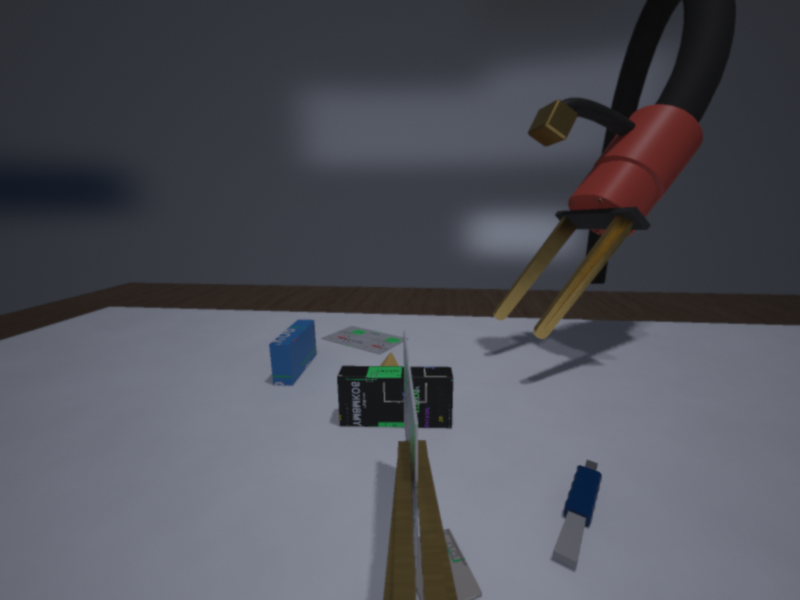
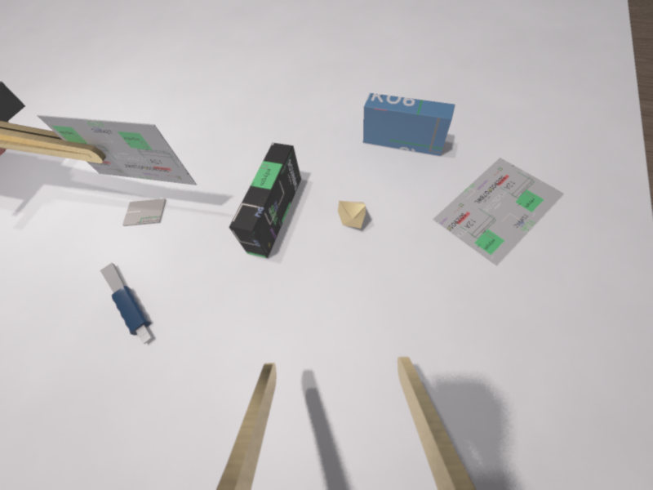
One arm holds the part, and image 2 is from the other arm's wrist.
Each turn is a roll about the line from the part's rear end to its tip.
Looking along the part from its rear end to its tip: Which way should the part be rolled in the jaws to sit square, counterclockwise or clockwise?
Counterclockwise
